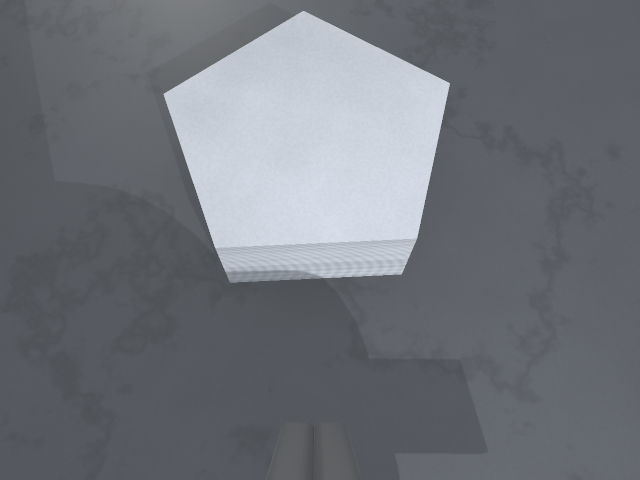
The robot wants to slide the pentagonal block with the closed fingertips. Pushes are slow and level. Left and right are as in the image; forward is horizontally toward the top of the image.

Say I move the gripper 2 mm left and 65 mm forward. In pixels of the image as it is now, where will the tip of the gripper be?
(307, 164)

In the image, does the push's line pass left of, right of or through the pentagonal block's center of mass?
Through it

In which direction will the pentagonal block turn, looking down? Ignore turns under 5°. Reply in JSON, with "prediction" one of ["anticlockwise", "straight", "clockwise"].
{"prediction": "straight"}

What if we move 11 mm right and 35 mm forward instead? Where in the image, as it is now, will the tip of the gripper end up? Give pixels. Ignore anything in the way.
(362, 275)
